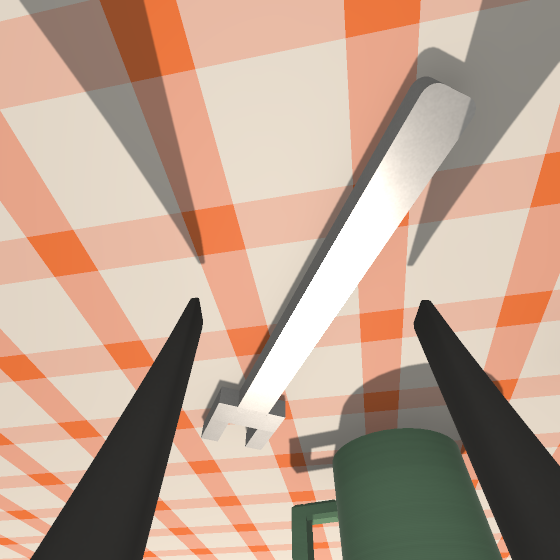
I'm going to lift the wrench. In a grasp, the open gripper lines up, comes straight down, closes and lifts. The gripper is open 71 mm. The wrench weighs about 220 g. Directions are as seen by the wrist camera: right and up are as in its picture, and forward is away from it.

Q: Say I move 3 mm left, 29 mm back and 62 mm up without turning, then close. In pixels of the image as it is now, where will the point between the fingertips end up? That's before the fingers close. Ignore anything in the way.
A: (307, 72)

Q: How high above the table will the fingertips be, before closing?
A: 2 mm

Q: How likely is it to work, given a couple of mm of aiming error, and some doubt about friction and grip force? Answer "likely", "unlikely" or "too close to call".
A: unlikely
